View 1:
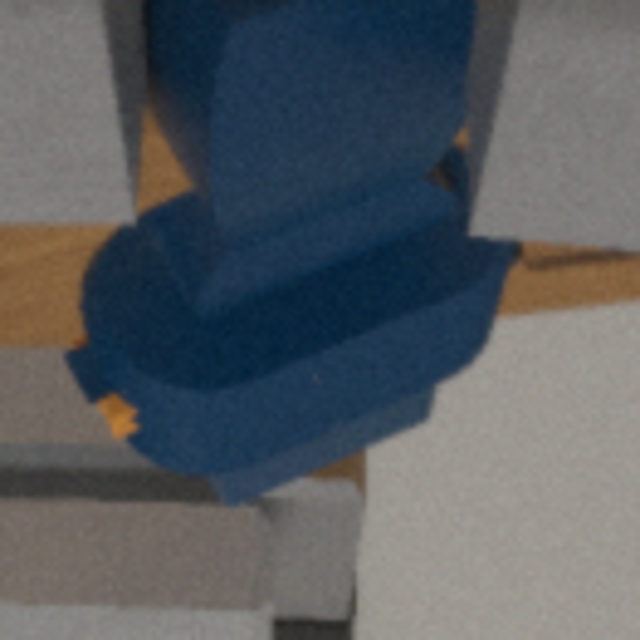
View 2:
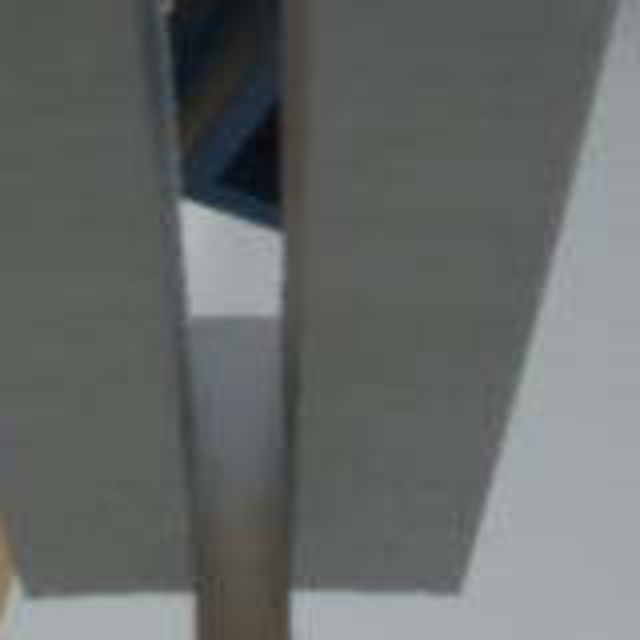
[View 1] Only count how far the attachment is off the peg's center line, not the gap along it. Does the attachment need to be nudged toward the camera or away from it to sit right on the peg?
Away from it
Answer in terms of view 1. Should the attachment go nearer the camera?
No
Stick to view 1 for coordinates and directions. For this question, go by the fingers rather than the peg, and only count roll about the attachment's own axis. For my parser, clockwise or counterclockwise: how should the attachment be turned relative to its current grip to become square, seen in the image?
clockwise
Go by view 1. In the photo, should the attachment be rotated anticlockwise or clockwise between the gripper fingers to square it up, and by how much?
It should be rotated 29° clockwise between the fingers.
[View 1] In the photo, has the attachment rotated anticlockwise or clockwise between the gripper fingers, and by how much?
It has rotated 29° anticlockwise between the fingers.
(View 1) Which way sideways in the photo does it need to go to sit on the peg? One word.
right
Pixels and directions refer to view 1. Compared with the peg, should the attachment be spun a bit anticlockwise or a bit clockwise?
clockwise
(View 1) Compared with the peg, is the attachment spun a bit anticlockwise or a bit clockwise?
anticlockwise
